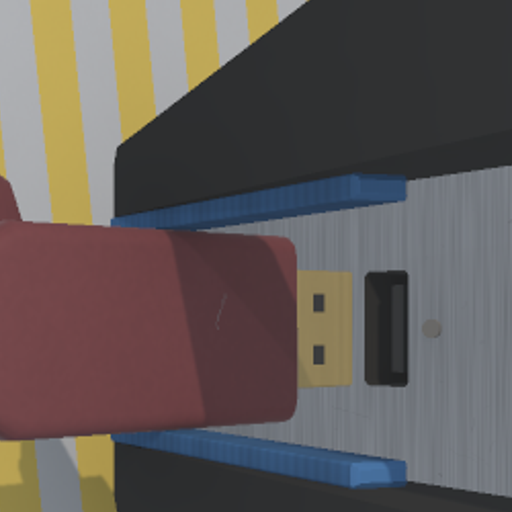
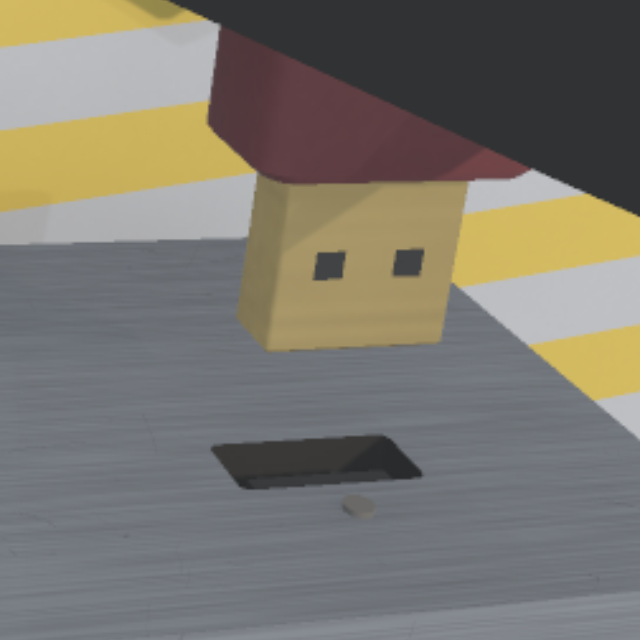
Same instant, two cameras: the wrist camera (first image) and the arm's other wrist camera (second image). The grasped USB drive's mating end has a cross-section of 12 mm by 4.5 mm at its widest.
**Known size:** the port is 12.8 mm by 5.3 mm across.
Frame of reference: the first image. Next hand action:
It's lined up and straight, so slide it straight in.
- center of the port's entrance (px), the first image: (386, 328)
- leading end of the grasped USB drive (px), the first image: (334, 328)
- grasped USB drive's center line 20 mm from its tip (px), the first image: (204, 329)
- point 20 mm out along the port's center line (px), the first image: (264, 328)
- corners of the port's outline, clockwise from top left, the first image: (364, 271), (408, 269), (408, 387), (364, 385)
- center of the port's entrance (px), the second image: (316, 461)
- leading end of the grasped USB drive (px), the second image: (337, 332)
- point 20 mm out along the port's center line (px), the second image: (364, 165)
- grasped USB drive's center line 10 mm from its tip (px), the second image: (361, 182)
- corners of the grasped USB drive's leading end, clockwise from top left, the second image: (233, 319), (404, 311), (441, 345), (265, 354)
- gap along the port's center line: 9 mm
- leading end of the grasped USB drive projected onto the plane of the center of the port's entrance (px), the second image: (316, 461)
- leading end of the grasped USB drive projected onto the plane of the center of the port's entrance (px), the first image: (386, 328)
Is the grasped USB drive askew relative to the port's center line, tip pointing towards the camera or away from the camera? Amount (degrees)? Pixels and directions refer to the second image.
0 degrees
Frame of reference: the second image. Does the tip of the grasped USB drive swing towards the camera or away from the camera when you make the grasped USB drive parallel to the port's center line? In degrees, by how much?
0 degrees
